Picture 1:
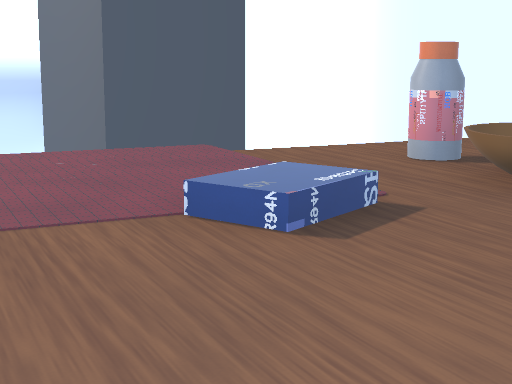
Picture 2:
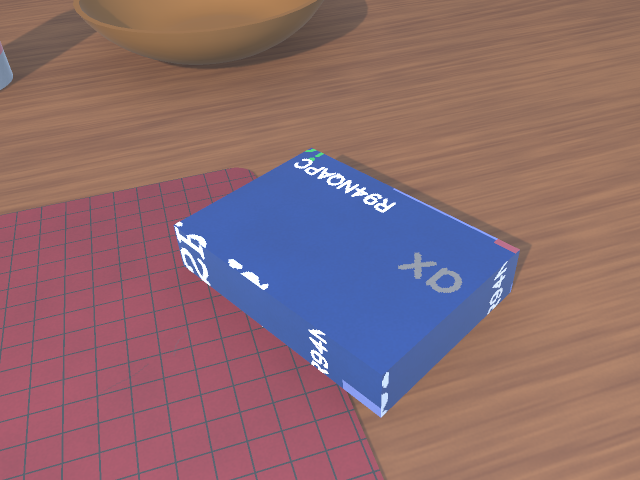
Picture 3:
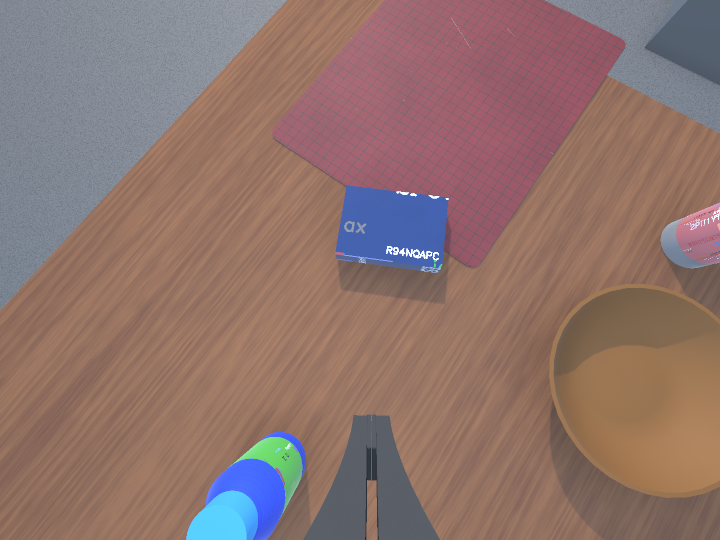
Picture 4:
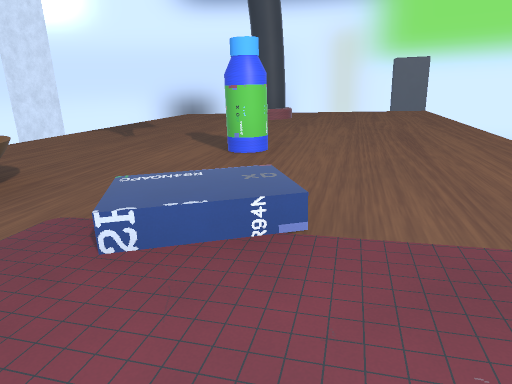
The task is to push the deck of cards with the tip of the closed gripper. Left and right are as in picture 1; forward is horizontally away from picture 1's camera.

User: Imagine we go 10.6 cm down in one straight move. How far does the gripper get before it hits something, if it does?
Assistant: All the way
